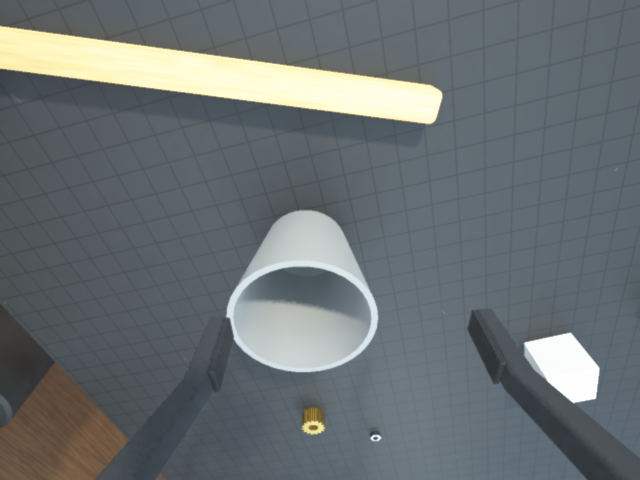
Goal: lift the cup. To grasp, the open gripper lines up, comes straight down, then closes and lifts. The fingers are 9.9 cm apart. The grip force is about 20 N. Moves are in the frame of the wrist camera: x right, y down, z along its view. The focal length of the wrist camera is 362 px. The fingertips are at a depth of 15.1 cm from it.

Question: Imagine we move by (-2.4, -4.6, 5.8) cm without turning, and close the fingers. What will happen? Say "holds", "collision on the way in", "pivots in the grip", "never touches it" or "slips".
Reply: slips

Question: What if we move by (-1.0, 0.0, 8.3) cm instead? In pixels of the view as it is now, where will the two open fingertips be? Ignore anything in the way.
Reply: (247, 295) and (400, 291)

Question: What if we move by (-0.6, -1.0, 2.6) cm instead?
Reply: (232, 293) and (434, 286)

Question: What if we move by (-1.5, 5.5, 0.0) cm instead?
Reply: (196, 456) and (433, 450)

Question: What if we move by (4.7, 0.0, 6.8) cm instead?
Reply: (337, 299) and (501, 294)
